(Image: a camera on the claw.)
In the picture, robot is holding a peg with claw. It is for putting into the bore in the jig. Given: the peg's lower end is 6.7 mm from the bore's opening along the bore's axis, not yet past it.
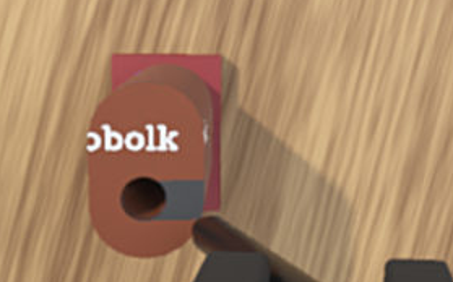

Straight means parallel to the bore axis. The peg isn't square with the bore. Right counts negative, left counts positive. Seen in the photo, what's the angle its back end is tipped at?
-24°
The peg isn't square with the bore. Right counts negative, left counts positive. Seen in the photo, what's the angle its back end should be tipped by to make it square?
24°
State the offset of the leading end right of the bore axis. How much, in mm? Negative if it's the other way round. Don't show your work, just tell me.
10.6
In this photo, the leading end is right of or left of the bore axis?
Right
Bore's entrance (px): [143, 198]
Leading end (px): [201, 227]
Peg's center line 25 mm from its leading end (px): [269, 275]
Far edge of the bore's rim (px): [136, 219]
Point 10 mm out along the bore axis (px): [135, 214]
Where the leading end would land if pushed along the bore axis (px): [203, 216]
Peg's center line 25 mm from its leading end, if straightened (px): [191, 280]
